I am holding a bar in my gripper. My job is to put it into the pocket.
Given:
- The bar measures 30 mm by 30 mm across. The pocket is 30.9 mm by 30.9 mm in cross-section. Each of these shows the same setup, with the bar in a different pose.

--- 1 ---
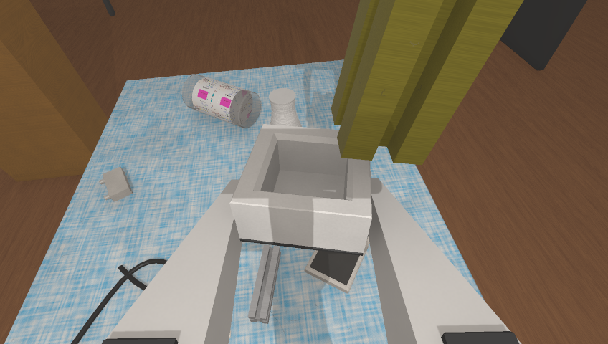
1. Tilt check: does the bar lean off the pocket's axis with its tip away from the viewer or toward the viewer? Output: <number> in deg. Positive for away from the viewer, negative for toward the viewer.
0
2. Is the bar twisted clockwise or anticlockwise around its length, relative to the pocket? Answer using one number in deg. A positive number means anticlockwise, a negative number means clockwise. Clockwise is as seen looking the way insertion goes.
+11
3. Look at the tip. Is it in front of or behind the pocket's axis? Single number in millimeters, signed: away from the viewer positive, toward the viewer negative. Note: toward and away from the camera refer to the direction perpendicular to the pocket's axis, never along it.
+10.2
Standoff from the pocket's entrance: 8.6 mm

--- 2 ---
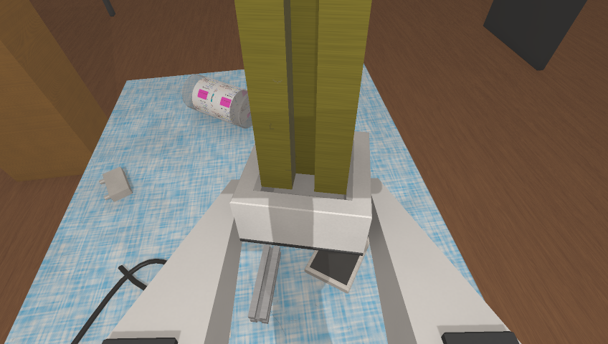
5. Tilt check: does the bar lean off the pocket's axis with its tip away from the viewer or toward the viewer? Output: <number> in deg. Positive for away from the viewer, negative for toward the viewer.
0
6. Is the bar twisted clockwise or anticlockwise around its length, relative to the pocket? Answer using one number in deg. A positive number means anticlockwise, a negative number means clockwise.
0
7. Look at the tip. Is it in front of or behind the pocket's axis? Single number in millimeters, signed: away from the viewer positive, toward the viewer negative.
-0.4
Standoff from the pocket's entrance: 0.3 mm
